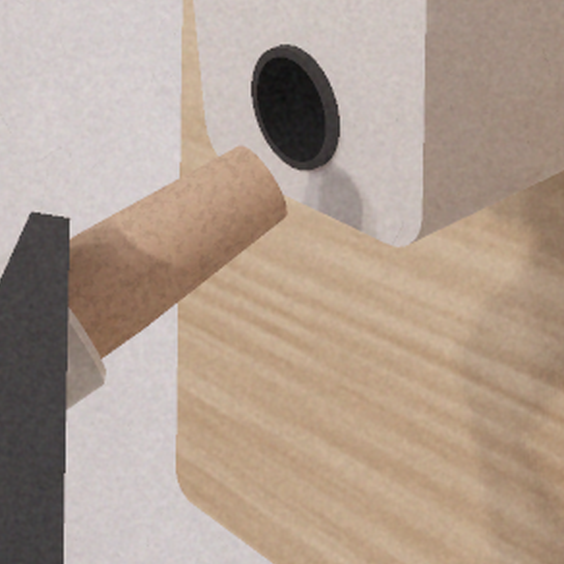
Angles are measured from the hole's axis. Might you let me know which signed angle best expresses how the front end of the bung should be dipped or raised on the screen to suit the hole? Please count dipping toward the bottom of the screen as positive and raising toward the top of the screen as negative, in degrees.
+12°

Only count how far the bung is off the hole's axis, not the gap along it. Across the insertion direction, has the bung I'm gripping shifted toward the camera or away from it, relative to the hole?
It has shifted toward the camera.

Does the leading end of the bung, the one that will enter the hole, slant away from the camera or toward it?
toward

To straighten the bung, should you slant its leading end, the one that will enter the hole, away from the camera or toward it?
away

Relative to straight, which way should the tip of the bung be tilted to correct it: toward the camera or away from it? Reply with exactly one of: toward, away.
away

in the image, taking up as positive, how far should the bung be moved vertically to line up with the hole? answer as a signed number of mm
+7.3 mm

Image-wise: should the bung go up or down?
Up

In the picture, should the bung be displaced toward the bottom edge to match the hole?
No
